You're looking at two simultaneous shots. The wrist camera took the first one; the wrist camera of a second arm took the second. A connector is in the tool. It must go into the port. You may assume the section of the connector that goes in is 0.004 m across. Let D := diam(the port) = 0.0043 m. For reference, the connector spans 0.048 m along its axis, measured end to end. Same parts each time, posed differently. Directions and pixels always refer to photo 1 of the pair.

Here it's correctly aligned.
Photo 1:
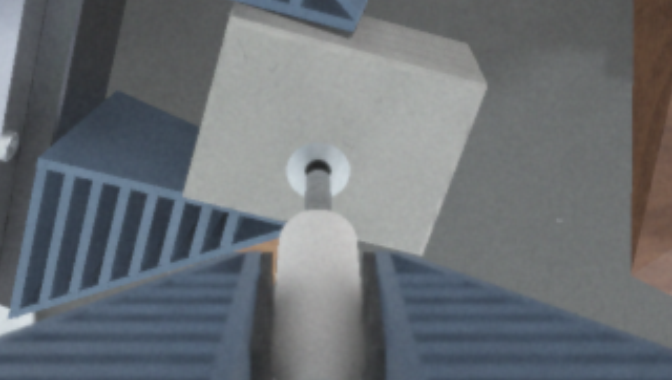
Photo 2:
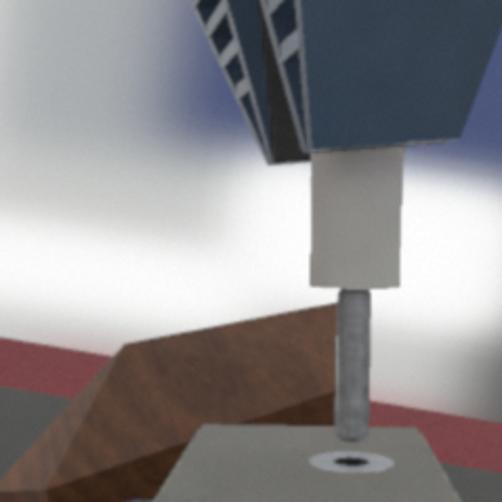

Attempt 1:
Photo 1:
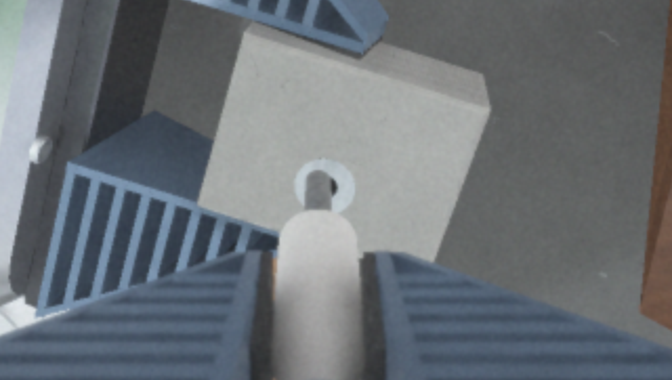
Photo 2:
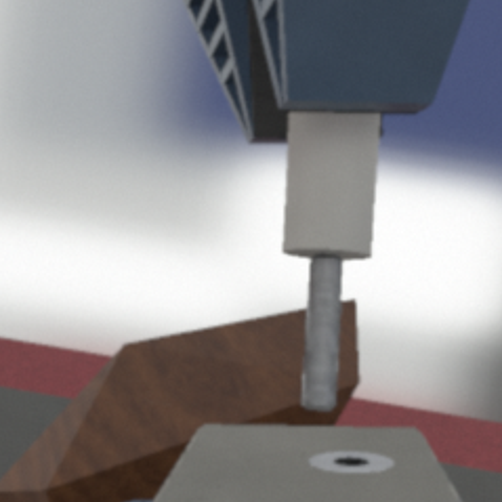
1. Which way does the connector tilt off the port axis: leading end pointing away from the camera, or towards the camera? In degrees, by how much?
3° towards

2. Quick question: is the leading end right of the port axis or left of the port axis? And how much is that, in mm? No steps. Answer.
1.4 mm left

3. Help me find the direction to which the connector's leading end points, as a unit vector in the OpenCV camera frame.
[0.00, -0.35, 0.94]

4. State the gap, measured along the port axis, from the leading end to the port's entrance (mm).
6.6

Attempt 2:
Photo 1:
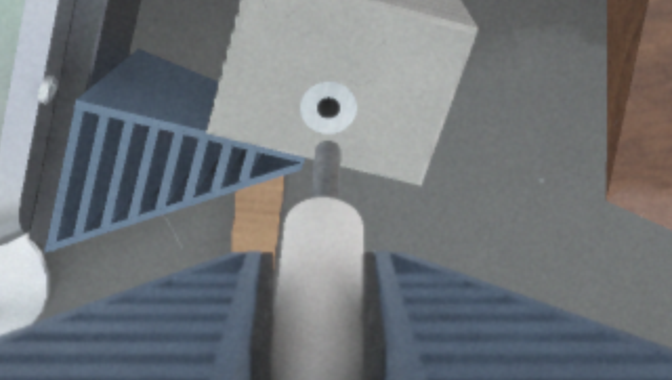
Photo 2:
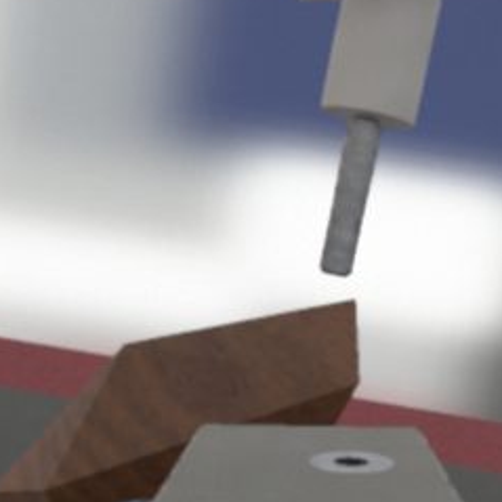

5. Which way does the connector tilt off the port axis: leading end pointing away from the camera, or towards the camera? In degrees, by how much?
10° towards

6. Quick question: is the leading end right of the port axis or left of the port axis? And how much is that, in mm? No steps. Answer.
0.6 mm left

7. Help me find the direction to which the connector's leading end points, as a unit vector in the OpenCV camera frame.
[0.04, -0.50, 0.86]

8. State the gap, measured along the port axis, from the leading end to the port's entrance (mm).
22.1

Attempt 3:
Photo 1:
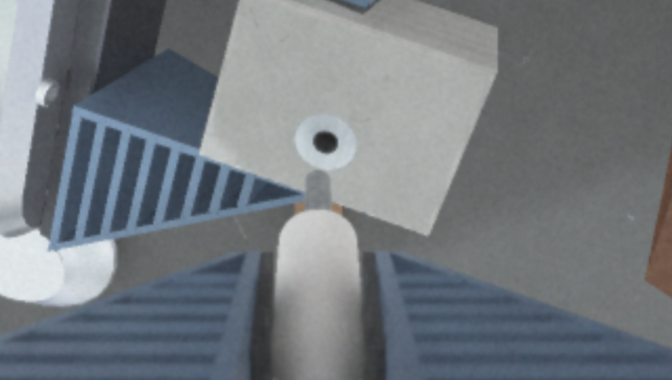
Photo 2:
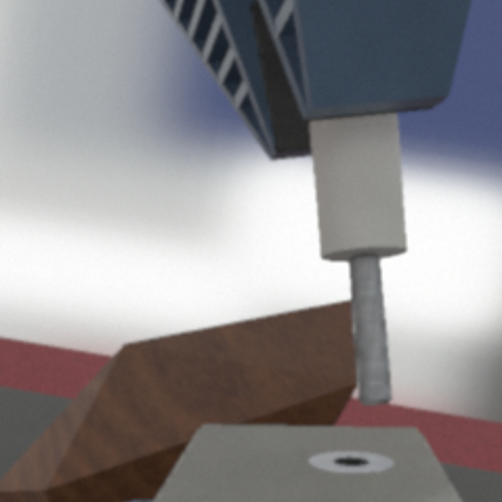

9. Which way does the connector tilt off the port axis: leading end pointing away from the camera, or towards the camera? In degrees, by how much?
5° away

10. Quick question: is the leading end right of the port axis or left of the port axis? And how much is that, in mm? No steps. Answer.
1.0 mm right

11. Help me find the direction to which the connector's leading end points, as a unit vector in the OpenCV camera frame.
[0.00, -0.35, 0.94]

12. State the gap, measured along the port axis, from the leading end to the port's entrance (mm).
6.8

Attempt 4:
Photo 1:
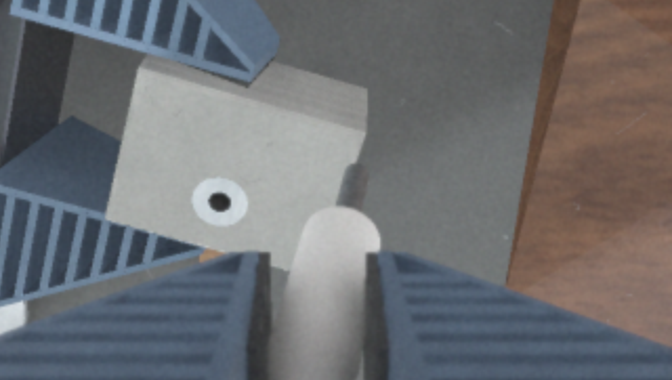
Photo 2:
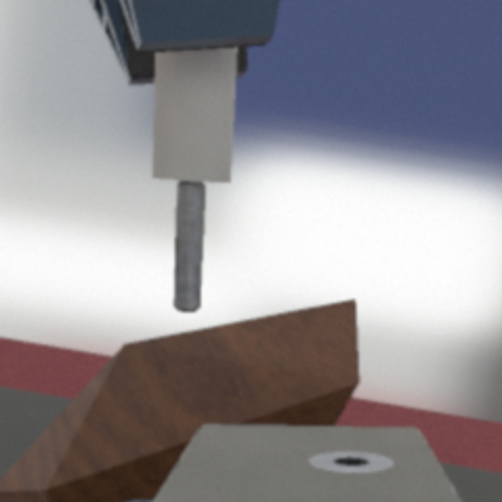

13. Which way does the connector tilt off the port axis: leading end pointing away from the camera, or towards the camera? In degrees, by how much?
2° towards

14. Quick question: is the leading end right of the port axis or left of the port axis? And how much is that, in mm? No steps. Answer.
21.5 mm right

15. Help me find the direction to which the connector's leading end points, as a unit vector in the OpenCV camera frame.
[0.16, -0.39, 0.91]

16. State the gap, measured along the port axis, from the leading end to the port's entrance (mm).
16.2
